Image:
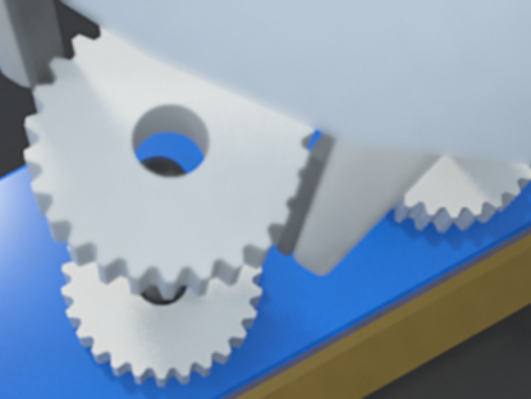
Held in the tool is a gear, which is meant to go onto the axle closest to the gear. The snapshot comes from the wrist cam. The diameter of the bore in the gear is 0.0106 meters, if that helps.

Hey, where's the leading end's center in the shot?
(168, 166)
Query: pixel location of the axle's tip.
(157, 181)
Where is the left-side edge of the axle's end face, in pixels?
(137, 182)
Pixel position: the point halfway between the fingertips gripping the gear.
(170, 158)
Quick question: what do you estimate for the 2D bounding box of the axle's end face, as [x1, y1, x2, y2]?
[137, 162, 177, 200]
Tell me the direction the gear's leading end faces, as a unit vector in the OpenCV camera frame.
[-0.04, 0.17, 0.99]
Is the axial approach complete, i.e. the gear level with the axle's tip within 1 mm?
yes
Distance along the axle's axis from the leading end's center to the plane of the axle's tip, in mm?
0.7 mm
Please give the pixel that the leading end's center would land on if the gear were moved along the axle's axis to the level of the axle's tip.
(168, 168)
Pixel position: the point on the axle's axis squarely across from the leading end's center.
(157, 179)
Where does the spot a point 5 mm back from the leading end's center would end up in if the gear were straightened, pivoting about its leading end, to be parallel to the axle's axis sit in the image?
(168, 152)
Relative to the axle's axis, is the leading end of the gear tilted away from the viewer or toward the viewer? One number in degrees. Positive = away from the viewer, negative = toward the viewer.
0.3
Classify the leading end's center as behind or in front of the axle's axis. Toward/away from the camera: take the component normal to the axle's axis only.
behind
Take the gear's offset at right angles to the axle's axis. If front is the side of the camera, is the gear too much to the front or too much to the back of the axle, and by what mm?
Too much to the back, 1.9 mm.
